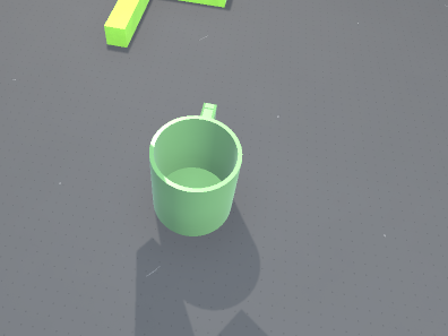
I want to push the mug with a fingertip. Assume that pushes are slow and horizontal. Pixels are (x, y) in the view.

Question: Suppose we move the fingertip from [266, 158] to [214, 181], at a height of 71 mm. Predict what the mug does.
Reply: It slides, and turns clockwise by about 35° (seen from above).
